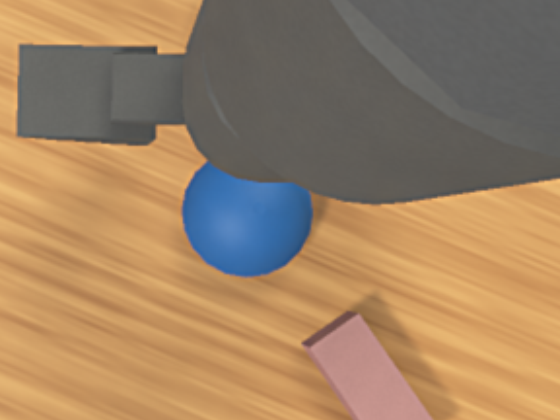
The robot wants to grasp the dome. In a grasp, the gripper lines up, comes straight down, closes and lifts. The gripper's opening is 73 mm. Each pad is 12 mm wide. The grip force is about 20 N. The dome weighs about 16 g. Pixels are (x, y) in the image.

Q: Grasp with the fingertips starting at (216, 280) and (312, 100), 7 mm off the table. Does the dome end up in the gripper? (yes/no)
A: yes
